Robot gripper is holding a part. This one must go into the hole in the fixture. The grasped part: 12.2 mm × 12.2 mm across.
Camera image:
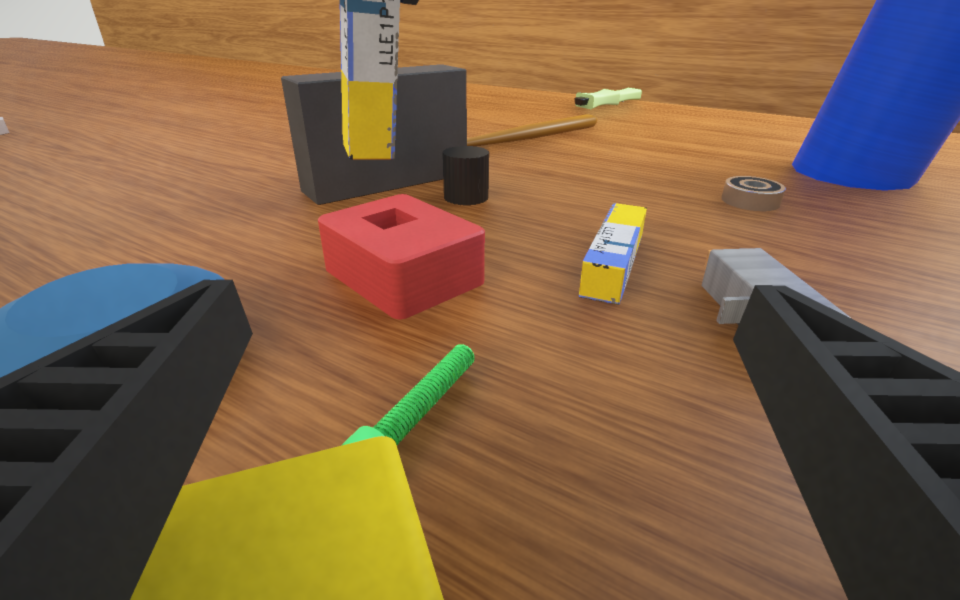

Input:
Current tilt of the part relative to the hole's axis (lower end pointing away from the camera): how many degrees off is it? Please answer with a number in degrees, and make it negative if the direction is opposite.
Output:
+5
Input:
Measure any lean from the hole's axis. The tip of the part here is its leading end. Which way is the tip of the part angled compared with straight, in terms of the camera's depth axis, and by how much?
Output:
Away from the camera, 5°
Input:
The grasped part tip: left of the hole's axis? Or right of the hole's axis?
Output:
Left
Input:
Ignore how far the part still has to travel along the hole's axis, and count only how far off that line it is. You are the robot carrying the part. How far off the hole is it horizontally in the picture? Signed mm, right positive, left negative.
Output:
-4.4 mm
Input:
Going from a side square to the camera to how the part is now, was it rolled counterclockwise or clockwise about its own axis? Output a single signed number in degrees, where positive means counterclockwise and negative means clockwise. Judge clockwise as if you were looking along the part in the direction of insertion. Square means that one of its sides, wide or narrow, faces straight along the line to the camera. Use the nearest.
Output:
+10
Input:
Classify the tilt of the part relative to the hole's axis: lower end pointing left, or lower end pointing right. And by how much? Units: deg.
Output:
Left, 6°
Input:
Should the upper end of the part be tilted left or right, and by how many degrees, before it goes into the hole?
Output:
Left, 6 degrees
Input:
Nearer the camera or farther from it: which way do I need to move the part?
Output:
Farther from it.
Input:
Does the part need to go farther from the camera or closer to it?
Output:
Farther from the camera, by 4.8 mm.
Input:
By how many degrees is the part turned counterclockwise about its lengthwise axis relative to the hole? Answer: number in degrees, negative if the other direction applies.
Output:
-22
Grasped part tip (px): (368, 152)
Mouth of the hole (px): (389, 218)
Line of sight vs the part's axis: 70°
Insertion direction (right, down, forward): [-0.01, 0.86, 0.51]
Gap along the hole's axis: 22.1 mm
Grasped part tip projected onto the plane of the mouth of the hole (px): (375, 225)
